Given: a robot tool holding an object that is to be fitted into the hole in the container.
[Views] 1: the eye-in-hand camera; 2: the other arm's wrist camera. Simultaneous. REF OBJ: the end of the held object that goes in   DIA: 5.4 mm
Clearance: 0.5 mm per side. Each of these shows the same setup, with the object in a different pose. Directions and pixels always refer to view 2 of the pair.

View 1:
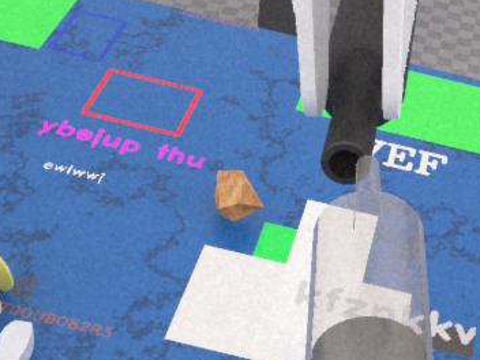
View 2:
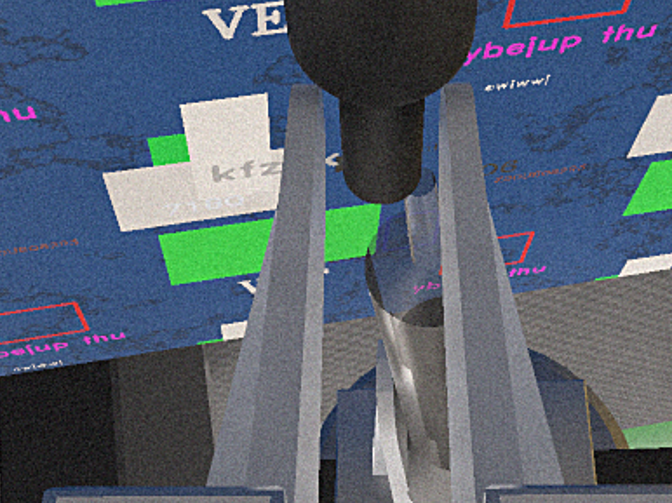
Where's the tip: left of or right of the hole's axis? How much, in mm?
4.6 mm right

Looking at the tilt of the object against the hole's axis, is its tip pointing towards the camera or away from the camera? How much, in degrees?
0 deg
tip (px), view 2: x=418, y=181

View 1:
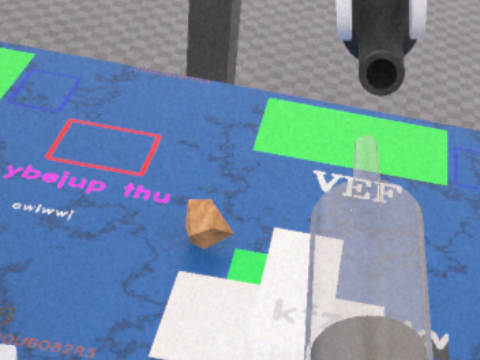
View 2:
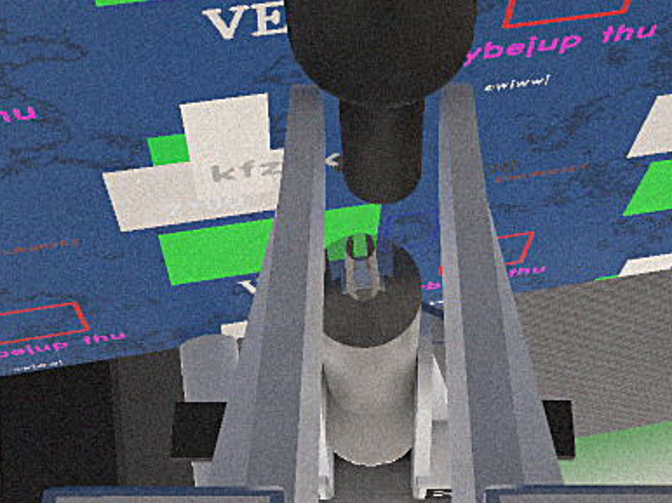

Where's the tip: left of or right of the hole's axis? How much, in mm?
3.3 mm left

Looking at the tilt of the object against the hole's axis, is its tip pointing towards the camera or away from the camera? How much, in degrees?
9 deg towards
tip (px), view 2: x=360, y=246
